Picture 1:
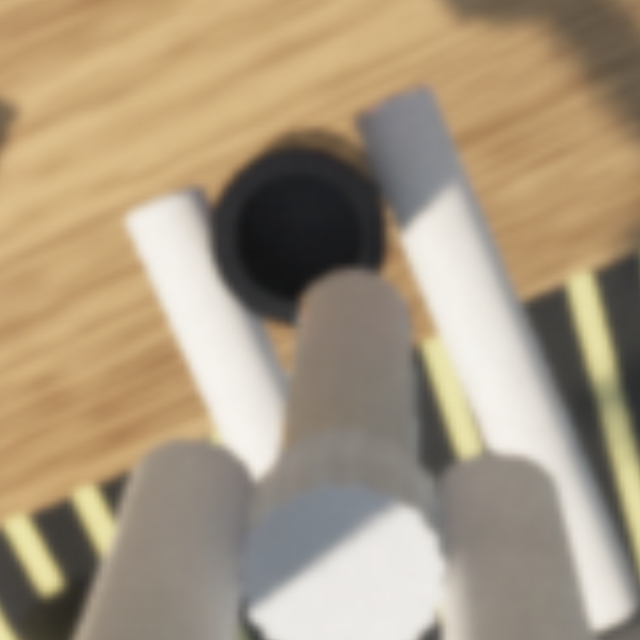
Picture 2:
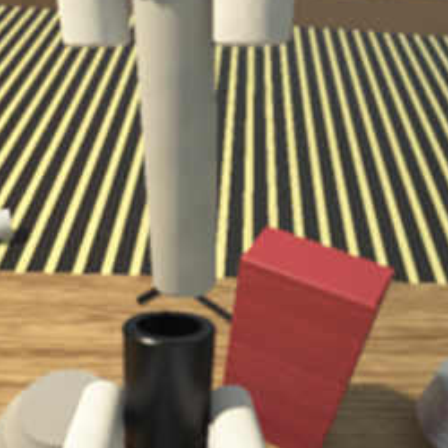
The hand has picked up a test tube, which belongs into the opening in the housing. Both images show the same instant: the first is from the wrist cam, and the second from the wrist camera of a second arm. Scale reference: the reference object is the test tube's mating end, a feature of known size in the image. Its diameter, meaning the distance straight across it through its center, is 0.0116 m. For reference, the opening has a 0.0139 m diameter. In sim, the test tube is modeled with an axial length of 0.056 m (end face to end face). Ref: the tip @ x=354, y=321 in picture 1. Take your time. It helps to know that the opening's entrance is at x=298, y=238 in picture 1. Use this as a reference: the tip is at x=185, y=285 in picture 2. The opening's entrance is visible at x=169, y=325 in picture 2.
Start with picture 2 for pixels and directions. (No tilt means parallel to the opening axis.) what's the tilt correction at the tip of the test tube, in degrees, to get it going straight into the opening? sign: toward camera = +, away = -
+9°

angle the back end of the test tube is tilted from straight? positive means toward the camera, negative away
+9°

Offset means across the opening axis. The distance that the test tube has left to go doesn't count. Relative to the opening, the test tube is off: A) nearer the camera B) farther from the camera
A

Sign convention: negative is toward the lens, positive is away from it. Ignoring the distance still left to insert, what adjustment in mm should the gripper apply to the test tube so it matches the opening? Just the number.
9

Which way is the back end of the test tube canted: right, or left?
It's canted left.

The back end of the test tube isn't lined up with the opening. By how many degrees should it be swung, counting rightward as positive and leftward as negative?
+4°
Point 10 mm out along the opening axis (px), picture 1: x=294, y=248
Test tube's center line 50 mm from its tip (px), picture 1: x=344, y=538
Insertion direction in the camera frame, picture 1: [0.01, -0.22, 0.98]
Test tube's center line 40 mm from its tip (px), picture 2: x=175, y=30
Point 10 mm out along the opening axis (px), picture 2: x=170, y=277
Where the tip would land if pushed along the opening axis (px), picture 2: x=183, y=342
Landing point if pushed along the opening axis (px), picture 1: x=354, y=305
